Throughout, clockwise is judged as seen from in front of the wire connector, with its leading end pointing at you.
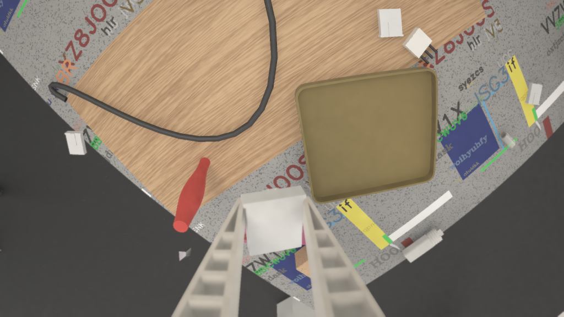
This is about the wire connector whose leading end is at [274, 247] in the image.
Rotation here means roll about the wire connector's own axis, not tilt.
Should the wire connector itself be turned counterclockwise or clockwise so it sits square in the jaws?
Counterclockwise
